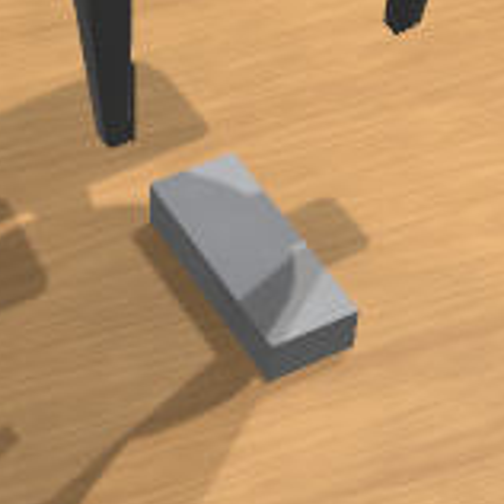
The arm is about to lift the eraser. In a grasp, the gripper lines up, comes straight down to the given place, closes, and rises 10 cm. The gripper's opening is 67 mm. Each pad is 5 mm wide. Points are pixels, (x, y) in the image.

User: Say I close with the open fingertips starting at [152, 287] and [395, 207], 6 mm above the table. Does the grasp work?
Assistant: Yes
